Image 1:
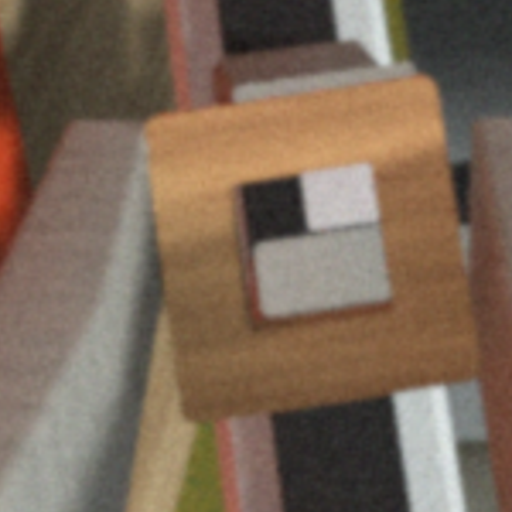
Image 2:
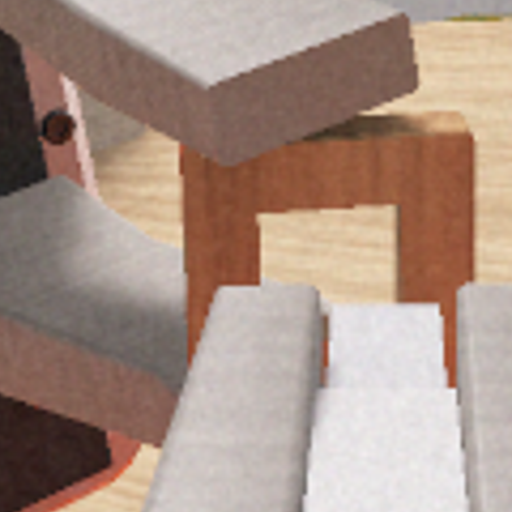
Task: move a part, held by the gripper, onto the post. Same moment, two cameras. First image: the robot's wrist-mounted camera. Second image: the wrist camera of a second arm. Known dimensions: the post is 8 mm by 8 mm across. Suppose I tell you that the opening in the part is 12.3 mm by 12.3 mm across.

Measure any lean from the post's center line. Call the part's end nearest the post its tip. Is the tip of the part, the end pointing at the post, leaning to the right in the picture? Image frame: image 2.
Yes

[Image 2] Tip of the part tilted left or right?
Right

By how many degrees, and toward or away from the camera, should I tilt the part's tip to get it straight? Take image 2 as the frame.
5 degrees, toward the camera.

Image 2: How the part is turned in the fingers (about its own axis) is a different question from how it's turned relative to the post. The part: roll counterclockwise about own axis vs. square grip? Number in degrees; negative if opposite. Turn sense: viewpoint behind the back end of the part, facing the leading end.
8

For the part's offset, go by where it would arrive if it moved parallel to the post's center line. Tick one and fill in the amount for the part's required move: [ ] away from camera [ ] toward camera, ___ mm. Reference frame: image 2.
Toward camera, 1.6 mm

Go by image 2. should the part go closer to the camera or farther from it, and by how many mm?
closer to the camera, 1.6 mm
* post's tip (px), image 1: (341, 185)
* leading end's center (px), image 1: (311, 239)
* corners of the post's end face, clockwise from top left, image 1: (297, 151), (374, 139), (386, 219), (309, 231)
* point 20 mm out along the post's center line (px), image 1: (319, 181)
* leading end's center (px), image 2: (331, 275)
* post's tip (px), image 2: (386, 356)
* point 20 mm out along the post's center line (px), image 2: (386, 262)
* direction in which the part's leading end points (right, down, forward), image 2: [0.13, 0.24, -0.96]
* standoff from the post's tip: 20.7 mm
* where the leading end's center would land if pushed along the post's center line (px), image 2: (323, 373)
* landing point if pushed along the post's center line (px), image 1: (335, 234)

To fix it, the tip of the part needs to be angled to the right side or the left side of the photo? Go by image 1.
It needs to be angled to the right side.
